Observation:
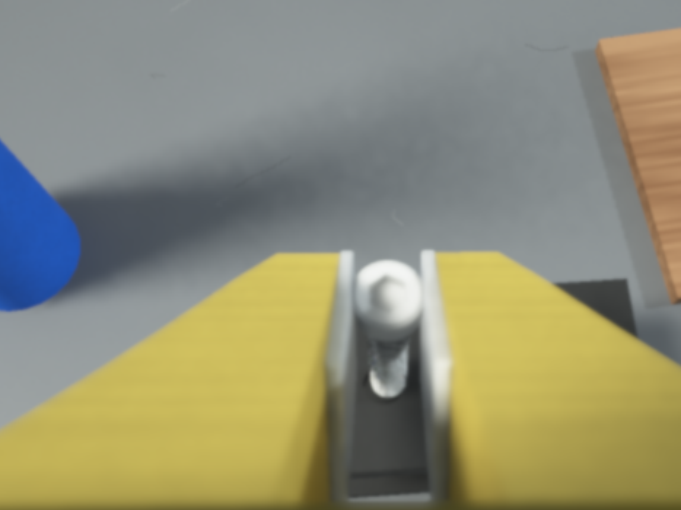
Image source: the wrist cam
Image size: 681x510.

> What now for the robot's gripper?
Move the held screw 1 mm to the left. Then push it straight in.
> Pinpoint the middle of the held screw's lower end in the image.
[388, 381]
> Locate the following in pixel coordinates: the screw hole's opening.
[383, 384]
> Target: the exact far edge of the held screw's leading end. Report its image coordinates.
[388, 364]
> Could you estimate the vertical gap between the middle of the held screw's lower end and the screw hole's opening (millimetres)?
0 mm
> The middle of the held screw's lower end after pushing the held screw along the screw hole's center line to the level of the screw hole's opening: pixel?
[388, 381]
